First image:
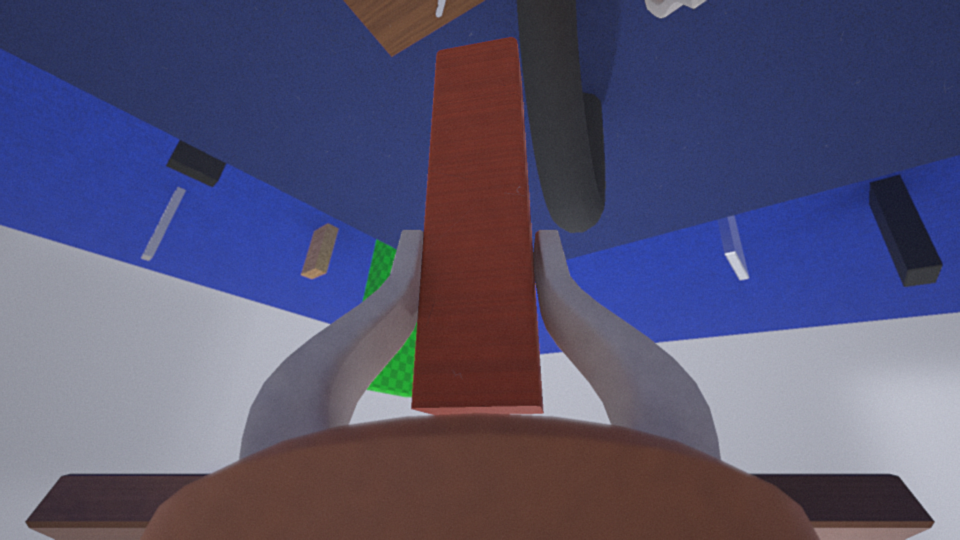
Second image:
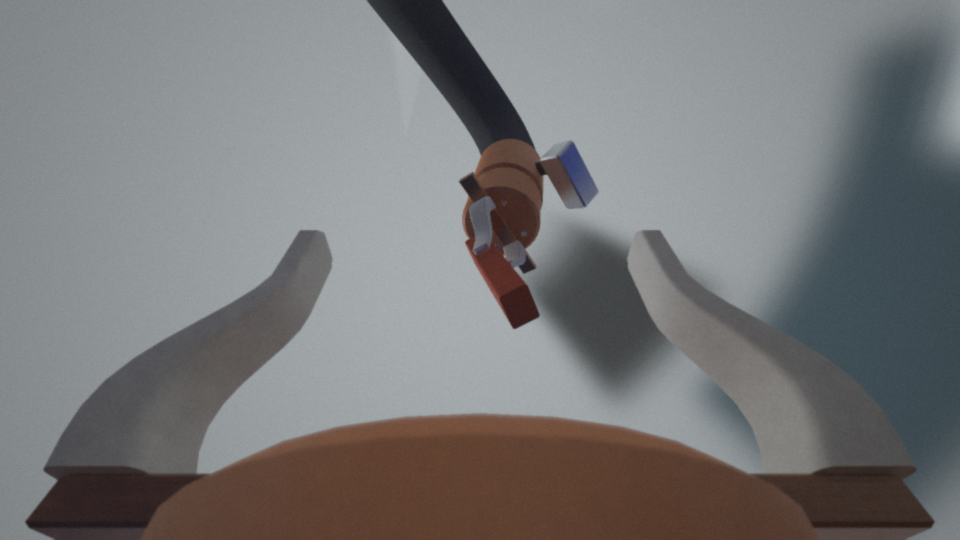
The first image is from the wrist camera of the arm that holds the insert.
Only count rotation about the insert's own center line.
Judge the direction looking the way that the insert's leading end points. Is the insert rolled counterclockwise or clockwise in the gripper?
Counterclockwise

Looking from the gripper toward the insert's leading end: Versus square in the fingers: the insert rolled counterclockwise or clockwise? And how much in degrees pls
Counterclockwise, 11°

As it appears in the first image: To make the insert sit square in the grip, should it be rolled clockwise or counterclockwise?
Clockwise
